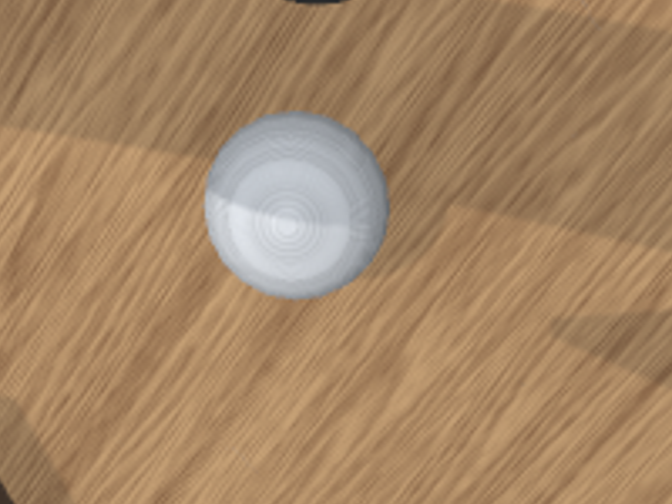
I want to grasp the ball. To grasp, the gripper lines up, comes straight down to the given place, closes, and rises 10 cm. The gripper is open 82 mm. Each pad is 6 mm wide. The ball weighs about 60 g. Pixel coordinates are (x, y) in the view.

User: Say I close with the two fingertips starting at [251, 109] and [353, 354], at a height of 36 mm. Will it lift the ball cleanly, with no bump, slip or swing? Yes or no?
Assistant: Yes
